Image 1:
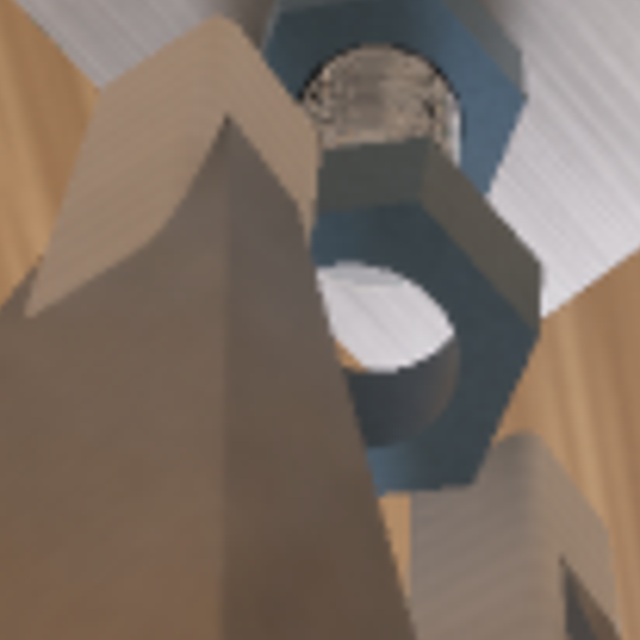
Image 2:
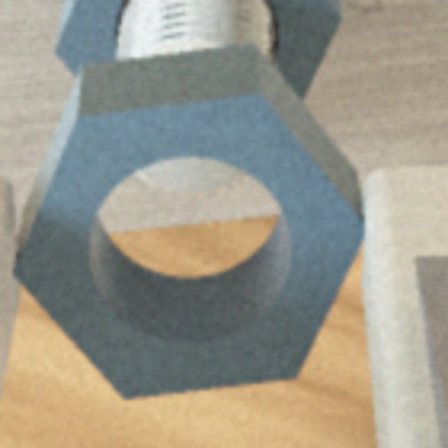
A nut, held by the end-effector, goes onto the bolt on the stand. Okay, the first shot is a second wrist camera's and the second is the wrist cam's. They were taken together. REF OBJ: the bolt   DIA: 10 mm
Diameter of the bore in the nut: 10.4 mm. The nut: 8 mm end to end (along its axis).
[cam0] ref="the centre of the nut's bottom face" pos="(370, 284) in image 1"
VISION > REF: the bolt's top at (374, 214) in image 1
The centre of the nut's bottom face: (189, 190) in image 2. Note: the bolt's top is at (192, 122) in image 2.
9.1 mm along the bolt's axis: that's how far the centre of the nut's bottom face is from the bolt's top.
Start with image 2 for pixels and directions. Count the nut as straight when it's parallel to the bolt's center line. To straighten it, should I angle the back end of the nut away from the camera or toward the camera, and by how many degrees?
Away from the camera, 4 degrees
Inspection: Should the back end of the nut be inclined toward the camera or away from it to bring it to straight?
The back end should be inclined 4° away from the camera.
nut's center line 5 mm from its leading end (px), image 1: (361, 327)
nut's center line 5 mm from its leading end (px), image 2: (189, 225)
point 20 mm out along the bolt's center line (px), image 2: (184, 283)
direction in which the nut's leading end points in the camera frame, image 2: [-0.03, -0.44, 0.90]
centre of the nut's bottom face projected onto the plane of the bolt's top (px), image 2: (192, 122)
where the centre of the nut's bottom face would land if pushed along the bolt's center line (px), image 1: (374, 214)
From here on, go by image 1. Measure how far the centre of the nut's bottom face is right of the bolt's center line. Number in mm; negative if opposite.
0.0
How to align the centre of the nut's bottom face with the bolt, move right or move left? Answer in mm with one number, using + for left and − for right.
0.0
